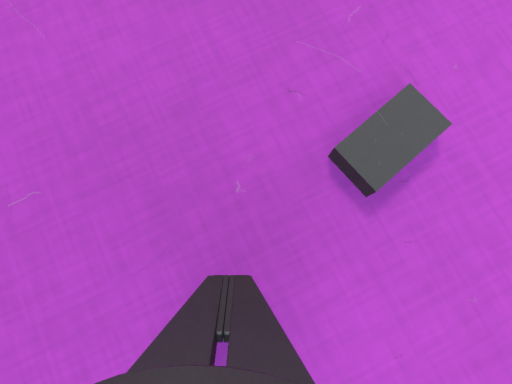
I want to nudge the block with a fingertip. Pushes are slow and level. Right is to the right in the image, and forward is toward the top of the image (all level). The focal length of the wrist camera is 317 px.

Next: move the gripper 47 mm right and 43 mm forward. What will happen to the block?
It slides along with almost no turn.

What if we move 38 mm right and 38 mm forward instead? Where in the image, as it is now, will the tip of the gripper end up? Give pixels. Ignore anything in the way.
[330, 178]

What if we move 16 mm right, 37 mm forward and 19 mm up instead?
[274, 165]
